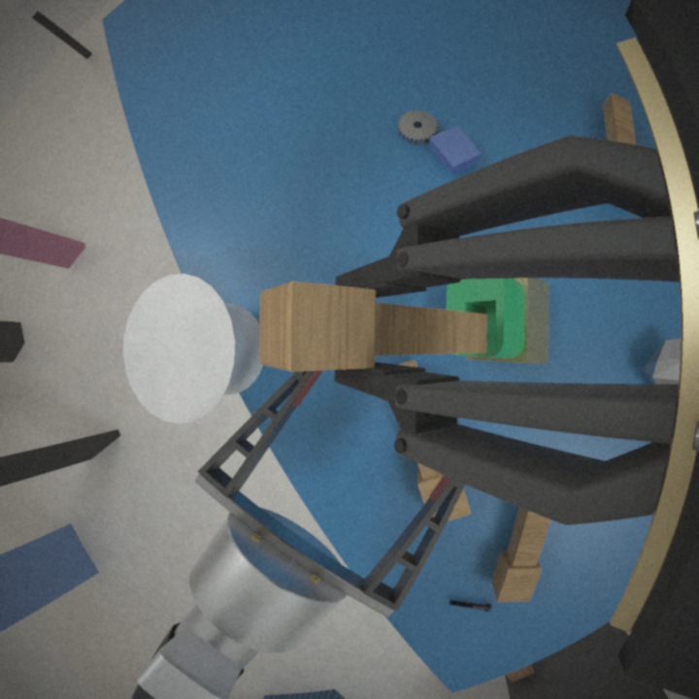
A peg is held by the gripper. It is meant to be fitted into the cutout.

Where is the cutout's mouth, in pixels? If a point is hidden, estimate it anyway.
(480, 320)
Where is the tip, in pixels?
(472, 333)
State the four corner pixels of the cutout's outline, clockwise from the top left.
(465, 302), (496, 299), (495, 339), (464, 339)
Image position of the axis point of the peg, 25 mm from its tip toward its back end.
(442, 332)
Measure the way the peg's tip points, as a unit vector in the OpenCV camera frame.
[0.83, -0.01, 0.56]
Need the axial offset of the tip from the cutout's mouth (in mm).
16.7
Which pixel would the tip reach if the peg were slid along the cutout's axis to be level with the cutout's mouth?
(489, 335)
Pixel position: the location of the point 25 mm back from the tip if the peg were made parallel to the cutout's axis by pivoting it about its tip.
(442, 329)
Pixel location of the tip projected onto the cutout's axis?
(462, 317)
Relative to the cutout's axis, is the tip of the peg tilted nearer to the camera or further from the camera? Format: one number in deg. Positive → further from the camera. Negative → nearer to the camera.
1
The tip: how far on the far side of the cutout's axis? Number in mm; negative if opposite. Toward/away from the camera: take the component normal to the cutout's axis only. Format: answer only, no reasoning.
-8.0
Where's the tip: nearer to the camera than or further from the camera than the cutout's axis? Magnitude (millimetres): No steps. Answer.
8.0 mm nearer
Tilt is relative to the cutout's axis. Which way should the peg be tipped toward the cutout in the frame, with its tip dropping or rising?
dropping
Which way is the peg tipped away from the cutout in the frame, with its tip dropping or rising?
rising
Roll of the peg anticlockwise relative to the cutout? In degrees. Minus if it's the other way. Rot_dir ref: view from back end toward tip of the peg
-1
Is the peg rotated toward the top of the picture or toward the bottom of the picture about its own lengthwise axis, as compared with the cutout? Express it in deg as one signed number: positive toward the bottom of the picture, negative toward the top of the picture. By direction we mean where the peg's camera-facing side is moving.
1
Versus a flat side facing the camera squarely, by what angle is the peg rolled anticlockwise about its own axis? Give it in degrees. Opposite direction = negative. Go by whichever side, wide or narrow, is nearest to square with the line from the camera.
1
